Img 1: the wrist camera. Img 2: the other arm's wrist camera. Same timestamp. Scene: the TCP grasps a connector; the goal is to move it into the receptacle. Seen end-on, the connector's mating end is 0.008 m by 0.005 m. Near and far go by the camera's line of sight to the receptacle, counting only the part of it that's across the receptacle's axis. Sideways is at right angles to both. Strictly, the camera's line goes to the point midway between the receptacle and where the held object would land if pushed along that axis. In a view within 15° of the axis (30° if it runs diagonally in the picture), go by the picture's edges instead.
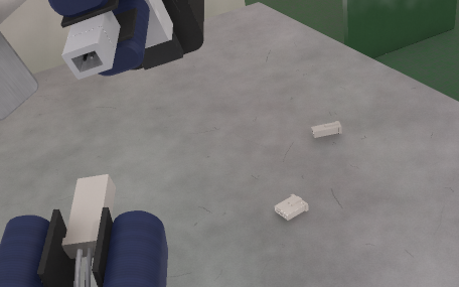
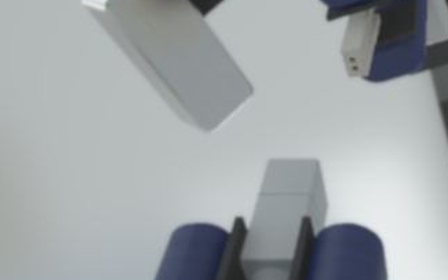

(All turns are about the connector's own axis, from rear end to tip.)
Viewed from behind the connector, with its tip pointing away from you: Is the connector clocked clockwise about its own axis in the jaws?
No

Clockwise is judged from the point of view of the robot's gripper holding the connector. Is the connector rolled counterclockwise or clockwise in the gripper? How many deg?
Counterclockwise, 10°

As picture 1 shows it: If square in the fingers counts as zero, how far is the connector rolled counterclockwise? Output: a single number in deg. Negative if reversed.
10

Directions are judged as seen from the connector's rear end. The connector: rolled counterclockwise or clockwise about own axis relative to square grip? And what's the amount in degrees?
Counterclockwise, 10°
